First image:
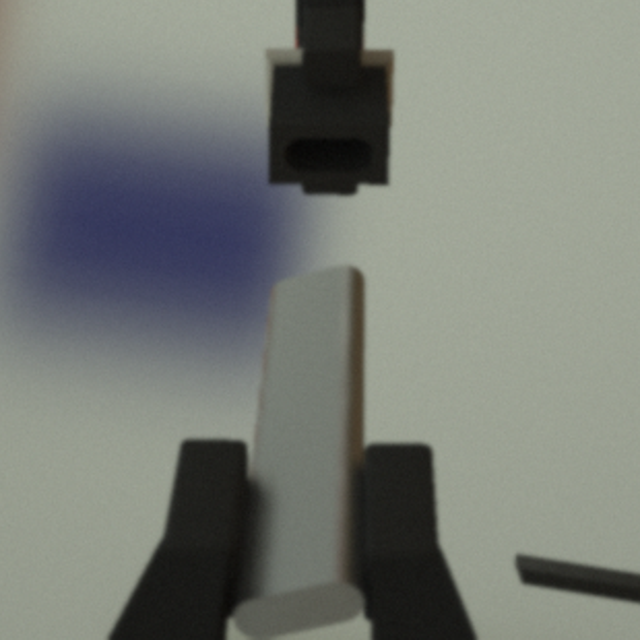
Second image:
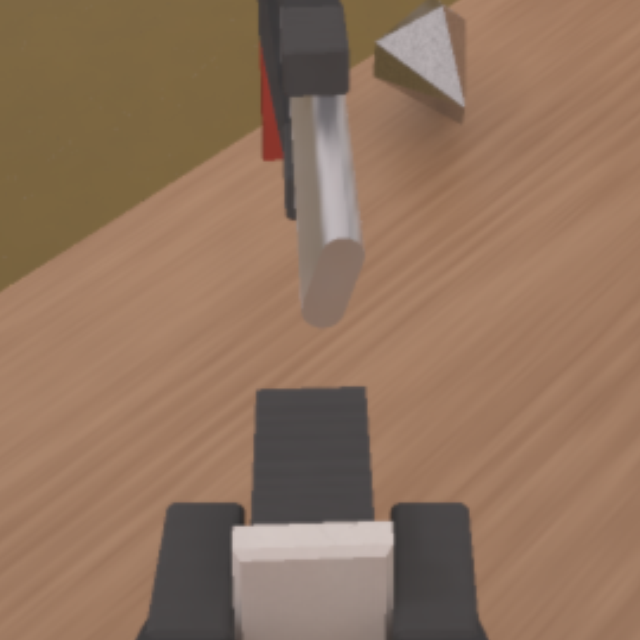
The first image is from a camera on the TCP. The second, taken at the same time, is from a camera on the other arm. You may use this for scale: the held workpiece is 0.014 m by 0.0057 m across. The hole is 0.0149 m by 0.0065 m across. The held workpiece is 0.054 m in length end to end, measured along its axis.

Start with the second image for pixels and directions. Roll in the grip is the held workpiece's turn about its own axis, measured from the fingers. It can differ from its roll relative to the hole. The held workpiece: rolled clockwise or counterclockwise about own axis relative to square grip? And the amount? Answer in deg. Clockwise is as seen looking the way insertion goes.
counterclockwise, 18 deg

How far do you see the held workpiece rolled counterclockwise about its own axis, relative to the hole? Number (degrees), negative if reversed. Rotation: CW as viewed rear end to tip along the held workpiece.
18

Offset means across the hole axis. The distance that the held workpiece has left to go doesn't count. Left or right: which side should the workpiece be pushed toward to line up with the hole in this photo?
left

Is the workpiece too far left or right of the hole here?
right

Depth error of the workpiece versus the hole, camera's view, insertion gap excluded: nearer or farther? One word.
nearer

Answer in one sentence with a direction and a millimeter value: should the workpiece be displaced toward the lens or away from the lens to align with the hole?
It should be displaced 1.6 mm away from the lens.

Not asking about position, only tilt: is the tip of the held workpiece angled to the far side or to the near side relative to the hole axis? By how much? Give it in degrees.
far side, 2 deg

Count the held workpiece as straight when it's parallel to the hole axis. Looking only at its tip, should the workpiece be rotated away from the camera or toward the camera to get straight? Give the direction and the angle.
Toward the camera, 2°

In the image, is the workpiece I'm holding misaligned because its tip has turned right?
Yes

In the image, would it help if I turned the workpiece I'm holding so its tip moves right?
No
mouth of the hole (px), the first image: (329, 155)
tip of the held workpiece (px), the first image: (317, 288)
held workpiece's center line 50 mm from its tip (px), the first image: (300, 580)
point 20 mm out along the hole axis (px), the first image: (328, 228)
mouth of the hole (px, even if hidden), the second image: (312, 464)
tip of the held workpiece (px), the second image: (332, 283)
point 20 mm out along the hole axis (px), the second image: (310, 345)
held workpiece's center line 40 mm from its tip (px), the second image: (318, 120)
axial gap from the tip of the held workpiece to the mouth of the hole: 30.1 mm
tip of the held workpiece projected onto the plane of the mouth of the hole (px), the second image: (339, 451)
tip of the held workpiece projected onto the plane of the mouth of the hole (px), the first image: (319, 170)
